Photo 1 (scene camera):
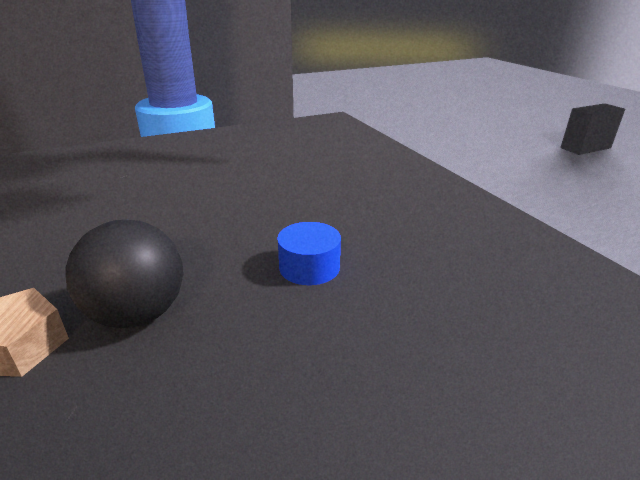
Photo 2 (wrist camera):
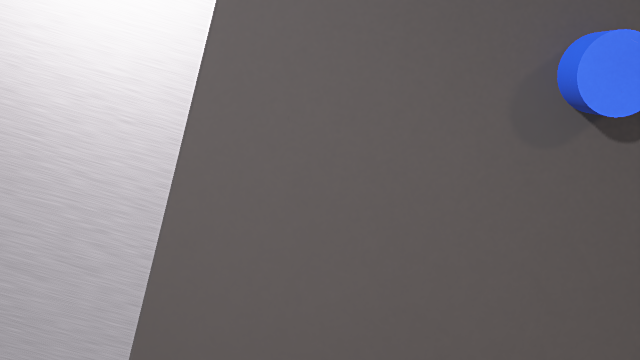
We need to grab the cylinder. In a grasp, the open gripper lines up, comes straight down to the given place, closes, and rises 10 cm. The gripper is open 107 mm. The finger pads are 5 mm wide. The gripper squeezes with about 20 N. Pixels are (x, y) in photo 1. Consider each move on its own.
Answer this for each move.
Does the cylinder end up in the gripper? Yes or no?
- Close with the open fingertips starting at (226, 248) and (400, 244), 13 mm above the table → Yes
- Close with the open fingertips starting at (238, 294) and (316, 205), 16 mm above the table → No
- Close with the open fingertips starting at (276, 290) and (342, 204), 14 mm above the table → Yes
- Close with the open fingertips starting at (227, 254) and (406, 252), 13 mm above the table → Yes
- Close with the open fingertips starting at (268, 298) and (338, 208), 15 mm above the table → Yes
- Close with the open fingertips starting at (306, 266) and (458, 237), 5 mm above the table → No
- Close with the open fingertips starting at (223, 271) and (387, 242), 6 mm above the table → Yes
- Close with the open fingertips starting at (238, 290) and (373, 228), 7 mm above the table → Yes
